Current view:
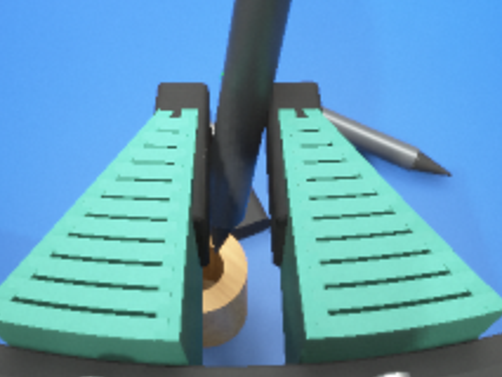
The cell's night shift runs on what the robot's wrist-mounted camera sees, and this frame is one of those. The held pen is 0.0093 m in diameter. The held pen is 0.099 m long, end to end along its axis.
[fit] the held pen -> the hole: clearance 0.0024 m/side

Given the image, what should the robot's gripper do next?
Swing the held pen's tail end 10 deg left and 11 deg closer to the camera, pivoting on its leading end. Shift the held pen 5 mm left. Then push it straight in.
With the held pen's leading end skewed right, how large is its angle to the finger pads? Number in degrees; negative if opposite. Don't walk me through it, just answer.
-8
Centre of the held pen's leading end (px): (216, 251)
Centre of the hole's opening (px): (195, 266)
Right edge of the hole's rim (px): (223, 263)
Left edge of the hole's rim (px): (167, 269)
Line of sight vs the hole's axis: 24 deg
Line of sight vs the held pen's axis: 37 deg
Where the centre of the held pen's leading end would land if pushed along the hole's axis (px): (218, 268)
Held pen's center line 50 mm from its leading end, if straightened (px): (203, 122)
